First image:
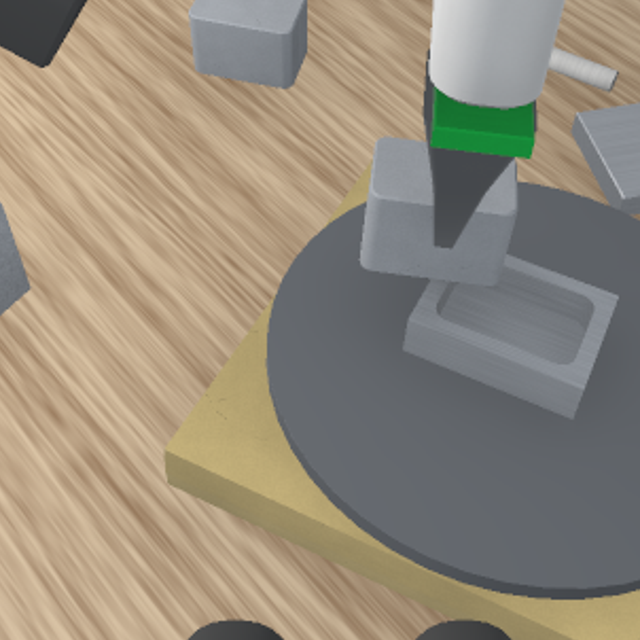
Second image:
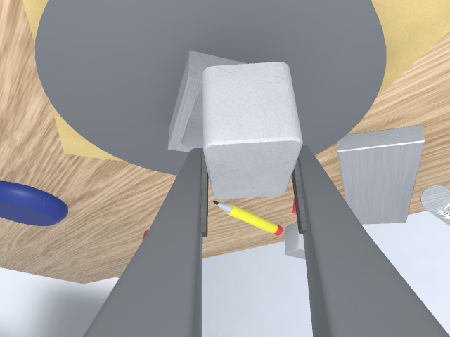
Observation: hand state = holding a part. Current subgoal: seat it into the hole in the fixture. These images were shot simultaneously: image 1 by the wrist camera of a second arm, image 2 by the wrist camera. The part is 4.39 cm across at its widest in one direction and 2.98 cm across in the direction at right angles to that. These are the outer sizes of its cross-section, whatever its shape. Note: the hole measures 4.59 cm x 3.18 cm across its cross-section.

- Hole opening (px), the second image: (219, 126)
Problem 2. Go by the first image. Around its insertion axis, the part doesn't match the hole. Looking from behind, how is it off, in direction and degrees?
Counter-clockwise by 19°
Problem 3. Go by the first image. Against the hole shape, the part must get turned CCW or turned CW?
CW
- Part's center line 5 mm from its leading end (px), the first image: (432, 235)
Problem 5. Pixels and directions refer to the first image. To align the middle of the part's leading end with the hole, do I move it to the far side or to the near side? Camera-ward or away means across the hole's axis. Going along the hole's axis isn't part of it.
Near side
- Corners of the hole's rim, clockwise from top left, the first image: (465, 251), (598, 301), (571, 369), (431, 314)
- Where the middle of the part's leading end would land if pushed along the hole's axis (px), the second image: (243, 83)
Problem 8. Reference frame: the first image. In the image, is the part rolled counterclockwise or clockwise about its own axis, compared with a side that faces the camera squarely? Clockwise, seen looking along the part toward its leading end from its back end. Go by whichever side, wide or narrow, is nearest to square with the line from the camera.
Counterclockwise
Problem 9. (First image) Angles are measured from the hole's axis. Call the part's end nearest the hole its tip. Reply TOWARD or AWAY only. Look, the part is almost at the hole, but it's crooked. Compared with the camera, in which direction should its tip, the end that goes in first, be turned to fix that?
AWAY
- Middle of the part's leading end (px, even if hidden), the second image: (244, 104)
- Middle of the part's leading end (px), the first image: (430, 247)
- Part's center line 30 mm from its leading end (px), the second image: (250, 172)
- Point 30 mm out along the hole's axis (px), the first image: (534, 240)
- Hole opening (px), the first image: (515, 307)
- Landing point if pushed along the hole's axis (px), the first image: (425, 270)
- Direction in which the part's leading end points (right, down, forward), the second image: [-0.04, -0.89, 0.45]
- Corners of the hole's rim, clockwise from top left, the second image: (198, 89), (268, 103), (235, 153), (179, 145)
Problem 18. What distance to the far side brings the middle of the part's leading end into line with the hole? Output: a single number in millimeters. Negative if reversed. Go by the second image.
29
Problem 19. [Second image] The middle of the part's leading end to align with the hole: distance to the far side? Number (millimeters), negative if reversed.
29
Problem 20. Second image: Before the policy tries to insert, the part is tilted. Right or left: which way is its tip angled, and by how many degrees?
Left, 2 degrees
